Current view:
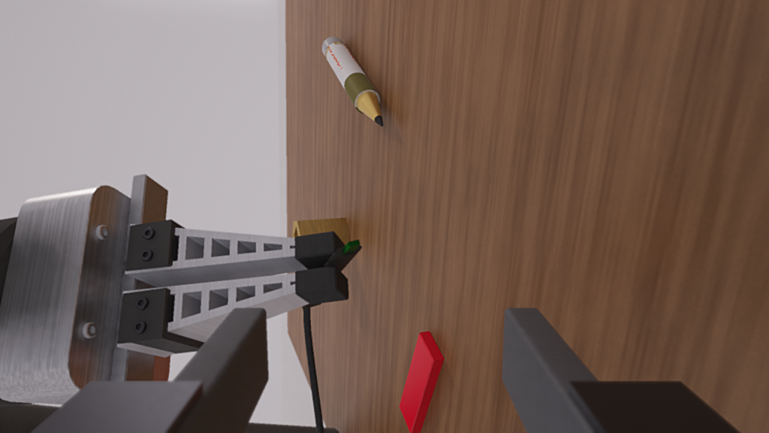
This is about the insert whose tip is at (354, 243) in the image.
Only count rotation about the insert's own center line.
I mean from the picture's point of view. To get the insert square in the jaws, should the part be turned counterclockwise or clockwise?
Clockwise
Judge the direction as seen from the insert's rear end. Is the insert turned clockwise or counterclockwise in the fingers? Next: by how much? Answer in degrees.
Clockwise, 16.3°
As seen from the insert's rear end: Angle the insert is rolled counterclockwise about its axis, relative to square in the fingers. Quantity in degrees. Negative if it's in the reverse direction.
-16.3
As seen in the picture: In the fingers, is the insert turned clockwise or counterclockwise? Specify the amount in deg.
Counterclockwise, 16.3°
